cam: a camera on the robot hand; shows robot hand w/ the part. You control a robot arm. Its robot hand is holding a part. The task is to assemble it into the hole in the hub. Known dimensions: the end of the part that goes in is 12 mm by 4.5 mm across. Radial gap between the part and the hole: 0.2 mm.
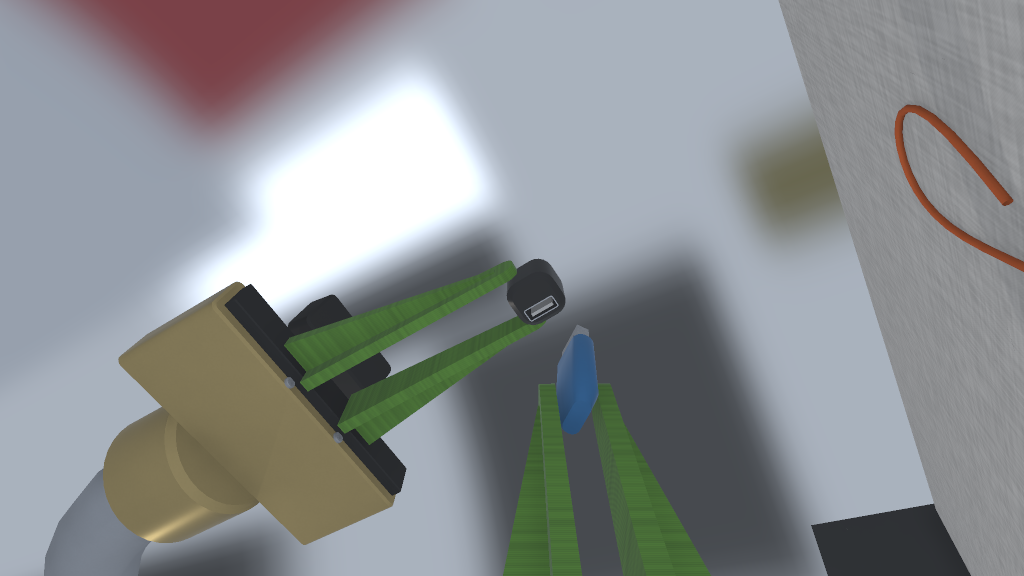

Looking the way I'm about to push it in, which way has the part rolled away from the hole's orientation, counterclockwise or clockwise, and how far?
Counterclockwise, 32.4°.
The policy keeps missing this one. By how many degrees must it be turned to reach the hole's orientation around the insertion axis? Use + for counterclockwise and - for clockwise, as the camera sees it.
-32.4°
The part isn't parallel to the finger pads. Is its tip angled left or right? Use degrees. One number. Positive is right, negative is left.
5.9
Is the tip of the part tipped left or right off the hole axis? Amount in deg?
Right, 4.5 deg
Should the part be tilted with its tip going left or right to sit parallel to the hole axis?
Left
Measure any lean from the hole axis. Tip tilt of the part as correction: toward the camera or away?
As correction, the tip should be tilted 8.8° toward the camera.
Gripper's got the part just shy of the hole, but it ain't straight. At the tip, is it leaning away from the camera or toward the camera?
Away
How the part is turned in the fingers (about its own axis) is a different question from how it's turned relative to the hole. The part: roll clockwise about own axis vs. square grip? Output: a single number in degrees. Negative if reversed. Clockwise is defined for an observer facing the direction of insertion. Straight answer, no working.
25.3
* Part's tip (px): (575, 341)
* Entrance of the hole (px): (541, 308)
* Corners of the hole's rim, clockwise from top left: (524, 311), (551, 296), (557, 305), (531, 320)
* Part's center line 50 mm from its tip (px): (576, 413)
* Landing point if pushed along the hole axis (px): (567, 305)
